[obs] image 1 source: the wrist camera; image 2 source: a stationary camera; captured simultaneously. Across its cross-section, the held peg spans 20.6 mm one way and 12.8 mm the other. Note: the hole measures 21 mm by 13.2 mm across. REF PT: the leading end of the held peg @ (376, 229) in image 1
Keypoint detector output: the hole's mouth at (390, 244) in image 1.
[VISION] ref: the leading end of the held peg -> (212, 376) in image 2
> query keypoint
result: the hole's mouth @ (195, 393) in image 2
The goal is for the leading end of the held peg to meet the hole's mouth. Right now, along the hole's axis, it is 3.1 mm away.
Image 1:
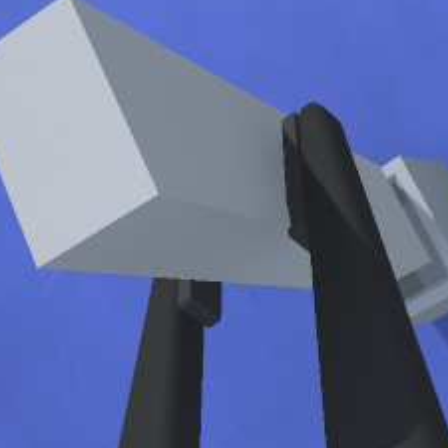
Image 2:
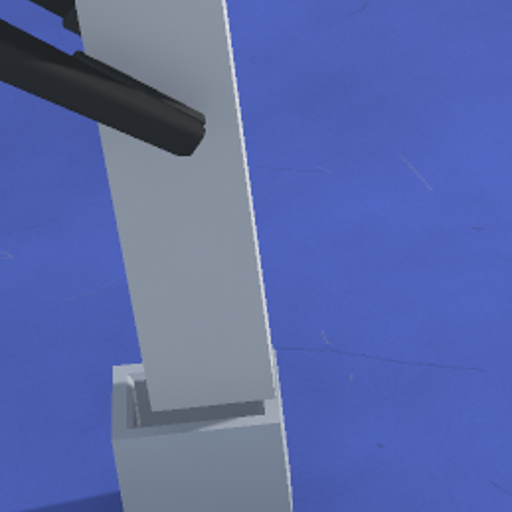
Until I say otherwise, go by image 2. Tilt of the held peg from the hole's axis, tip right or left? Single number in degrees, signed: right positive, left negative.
1
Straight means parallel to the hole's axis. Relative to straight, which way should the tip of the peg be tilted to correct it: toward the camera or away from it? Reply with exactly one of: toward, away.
toward
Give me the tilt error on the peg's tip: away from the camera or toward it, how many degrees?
Away from the camera, 9°
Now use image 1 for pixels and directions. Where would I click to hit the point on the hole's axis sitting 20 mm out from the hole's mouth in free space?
(347, 245)
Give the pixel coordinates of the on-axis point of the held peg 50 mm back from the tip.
(287, 201)
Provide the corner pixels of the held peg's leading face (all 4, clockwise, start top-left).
(324, 199), (380, 166), (431, 261), (372, 293)
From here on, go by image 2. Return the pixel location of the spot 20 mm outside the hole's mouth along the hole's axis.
(181, 298)
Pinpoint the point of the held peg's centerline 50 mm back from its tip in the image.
(177, 156)
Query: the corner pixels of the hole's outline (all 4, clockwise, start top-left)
(132, 376), (255, 363), (258, 411), (132, 424)
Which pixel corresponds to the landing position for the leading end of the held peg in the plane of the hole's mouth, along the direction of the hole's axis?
(214, 391)
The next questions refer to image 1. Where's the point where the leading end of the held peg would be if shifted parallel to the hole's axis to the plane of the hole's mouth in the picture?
(382, 229)
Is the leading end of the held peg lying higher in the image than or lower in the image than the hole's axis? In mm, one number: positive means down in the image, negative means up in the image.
-2.9
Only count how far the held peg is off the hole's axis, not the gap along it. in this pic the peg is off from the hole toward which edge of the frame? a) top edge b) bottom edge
a
